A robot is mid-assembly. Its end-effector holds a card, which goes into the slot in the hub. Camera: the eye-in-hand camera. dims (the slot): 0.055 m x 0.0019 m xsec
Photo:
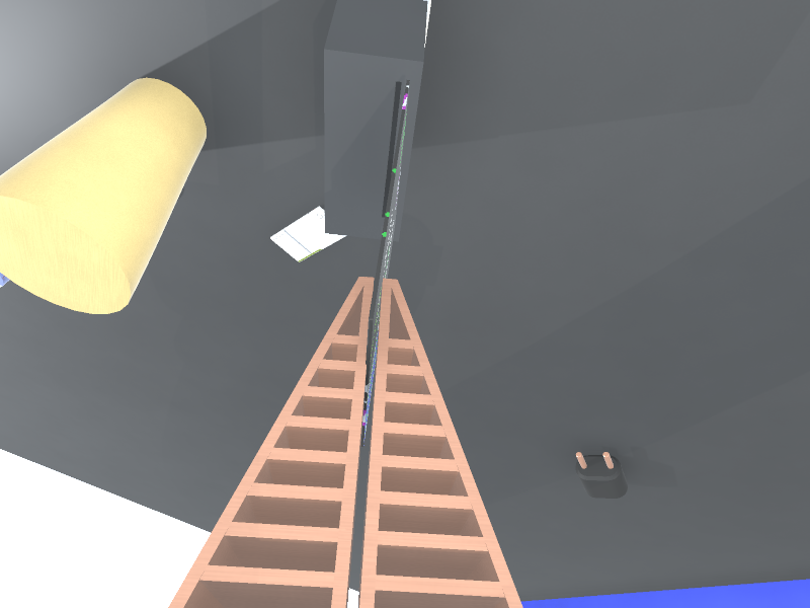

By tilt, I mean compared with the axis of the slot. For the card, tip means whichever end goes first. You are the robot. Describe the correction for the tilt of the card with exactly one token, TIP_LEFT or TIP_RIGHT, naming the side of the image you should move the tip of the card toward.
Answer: TIP_LEFT
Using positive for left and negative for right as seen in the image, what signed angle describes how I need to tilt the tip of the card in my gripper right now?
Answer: 2°
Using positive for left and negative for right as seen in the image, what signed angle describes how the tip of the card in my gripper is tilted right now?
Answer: -2°
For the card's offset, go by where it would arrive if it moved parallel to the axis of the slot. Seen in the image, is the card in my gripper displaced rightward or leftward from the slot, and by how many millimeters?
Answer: Rightward, 3.2 mm
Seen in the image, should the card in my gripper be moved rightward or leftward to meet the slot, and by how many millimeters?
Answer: Leftward, 3.2 mm
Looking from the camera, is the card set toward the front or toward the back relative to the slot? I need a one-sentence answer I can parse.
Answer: It is set toward the front.
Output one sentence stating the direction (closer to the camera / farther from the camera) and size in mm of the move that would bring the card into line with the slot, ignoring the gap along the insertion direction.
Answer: Move it 6.1 mm farther from the camera.
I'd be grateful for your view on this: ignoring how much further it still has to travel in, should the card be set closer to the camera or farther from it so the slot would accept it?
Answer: farther
